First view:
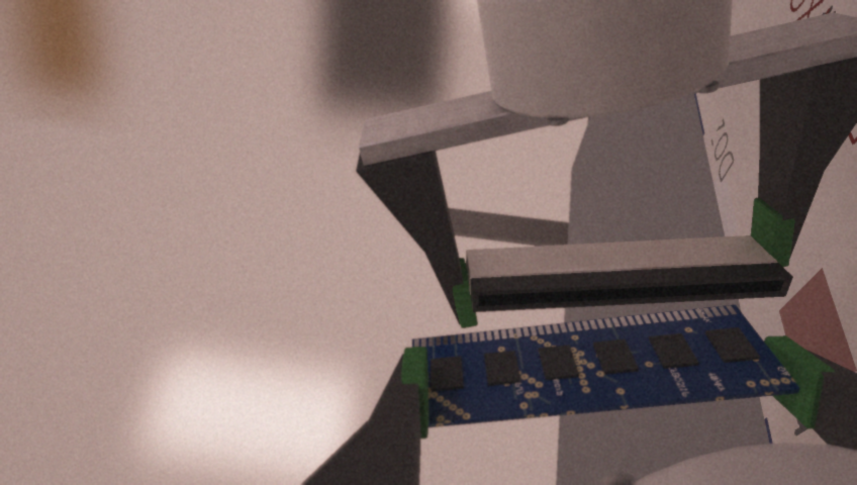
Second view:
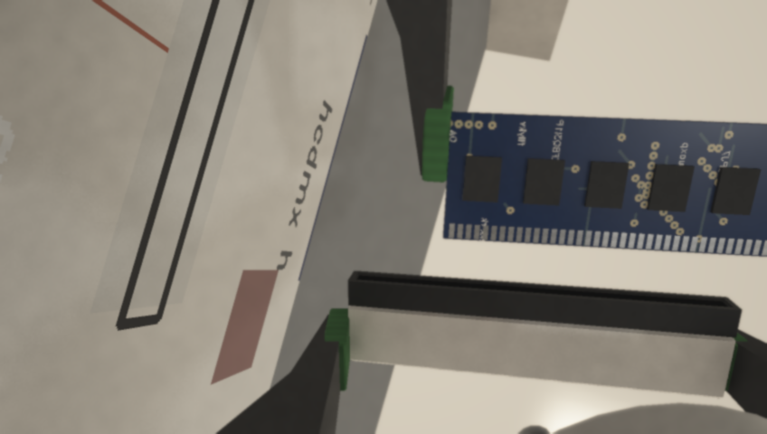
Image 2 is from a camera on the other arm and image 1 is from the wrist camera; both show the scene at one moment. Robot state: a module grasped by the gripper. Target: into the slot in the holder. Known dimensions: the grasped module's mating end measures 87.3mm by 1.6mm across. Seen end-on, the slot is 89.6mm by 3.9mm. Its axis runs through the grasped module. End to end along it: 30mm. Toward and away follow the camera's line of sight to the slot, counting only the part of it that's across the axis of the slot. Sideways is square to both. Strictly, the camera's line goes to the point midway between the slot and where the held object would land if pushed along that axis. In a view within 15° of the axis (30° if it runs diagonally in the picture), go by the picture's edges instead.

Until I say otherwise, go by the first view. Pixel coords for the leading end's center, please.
(570, 323)

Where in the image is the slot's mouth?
(631, 294)

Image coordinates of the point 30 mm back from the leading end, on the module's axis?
(599, 409)

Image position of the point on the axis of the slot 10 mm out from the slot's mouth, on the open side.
(644, 316)

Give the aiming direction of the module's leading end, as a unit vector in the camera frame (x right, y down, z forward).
[0.00, -0.52, 0.85]

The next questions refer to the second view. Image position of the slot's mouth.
(530, 288)

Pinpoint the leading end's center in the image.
(627, 248)

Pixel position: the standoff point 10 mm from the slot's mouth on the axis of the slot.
(533, 251)

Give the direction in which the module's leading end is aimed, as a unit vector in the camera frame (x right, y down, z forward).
[-0.03, 0.96, 0.27]

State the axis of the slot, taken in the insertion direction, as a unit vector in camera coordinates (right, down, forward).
[0.00, 0.96, 0.27]

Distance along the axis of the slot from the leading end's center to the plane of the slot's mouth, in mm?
12.3 mm

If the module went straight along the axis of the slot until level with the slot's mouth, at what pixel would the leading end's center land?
(620, 296)

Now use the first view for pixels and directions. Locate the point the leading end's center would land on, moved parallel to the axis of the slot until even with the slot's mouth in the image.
(559, 296)

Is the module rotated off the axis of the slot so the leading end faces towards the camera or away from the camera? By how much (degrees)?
Away, 1°

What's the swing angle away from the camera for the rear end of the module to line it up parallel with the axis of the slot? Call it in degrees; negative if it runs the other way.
1

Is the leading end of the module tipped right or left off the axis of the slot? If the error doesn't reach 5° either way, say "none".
none

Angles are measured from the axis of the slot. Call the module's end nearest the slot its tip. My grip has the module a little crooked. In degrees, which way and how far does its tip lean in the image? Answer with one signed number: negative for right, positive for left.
-2°

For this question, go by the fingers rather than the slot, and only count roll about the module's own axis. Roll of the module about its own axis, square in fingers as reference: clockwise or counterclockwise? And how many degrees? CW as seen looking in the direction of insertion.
Counterclockwise, 6°

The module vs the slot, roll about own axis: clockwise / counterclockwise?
Counterclockwise
